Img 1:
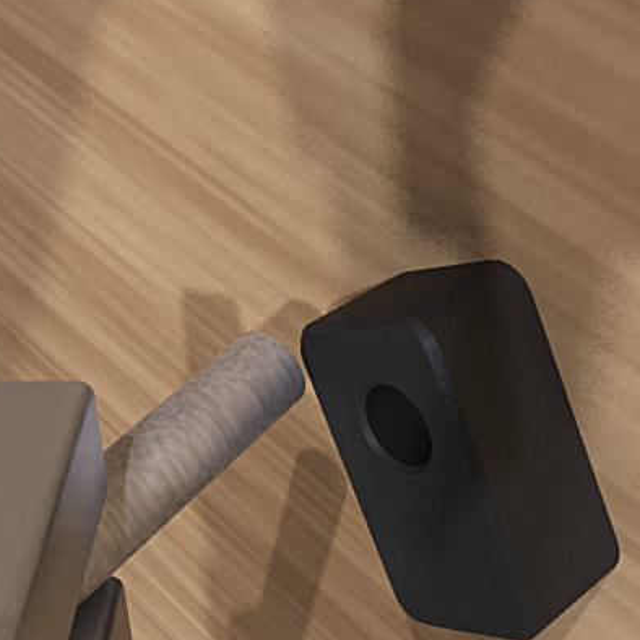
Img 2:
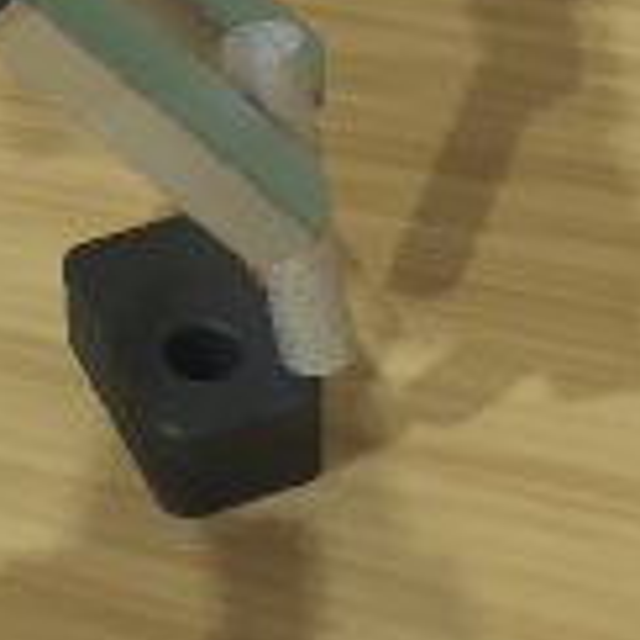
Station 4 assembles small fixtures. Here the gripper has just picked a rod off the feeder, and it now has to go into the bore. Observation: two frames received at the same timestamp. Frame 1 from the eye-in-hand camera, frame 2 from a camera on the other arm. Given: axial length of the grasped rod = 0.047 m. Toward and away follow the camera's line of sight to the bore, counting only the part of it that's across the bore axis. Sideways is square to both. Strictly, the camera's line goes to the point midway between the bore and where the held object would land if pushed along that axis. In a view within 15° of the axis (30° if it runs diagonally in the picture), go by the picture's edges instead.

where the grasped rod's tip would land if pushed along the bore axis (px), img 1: (299, 351)
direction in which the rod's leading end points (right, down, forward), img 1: [0.57, -0.54, 0.62]
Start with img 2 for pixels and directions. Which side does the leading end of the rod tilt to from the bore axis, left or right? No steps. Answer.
right
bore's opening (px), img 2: (202, 350)
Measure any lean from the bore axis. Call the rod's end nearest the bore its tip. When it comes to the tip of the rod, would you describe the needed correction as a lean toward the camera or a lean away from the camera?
Away
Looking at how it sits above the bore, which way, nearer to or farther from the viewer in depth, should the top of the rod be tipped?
Toward the viewer
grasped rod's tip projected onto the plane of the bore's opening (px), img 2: (317, 375)
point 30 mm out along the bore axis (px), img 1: (180, 567)
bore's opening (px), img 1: (393, 428)
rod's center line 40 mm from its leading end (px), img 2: (269, 90)
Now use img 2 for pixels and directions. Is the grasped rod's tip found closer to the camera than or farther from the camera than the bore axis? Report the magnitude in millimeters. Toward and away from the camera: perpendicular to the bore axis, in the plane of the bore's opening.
closer, 4 mm
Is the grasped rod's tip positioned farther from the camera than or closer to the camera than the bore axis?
closer
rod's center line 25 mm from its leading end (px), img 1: (117, 503)
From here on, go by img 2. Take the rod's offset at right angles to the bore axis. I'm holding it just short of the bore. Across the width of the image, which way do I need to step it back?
To the left.
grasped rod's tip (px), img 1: (270, 367)
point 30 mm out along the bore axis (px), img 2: (197, 177)
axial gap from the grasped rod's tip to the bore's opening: 4 mm
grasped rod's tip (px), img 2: (318, 351)
